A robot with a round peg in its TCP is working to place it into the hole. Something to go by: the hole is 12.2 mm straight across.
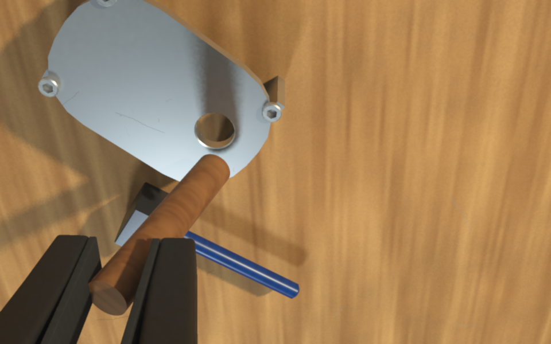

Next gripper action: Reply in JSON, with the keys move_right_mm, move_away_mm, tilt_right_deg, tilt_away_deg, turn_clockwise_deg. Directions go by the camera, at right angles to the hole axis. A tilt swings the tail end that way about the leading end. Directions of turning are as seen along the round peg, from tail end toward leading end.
{"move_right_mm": -2.2, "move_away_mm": -9.4, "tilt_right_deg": 19, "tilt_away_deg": -6, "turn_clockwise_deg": 0}

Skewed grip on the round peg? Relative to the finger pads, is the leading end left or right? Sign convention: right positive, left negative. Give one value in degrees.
19
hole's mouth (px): (214, 131)
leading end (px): (214, 169)
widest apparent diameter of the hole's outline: 39 px
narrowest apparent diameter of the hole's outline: 34 px
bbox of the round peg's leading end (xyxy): [198, 154, 230, 183]
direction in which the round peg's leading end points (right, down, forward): [0.35, -0.52, 0.78]
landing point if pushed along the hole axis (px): (216, 157)
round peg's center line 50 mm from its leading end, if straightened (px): (192, 280)
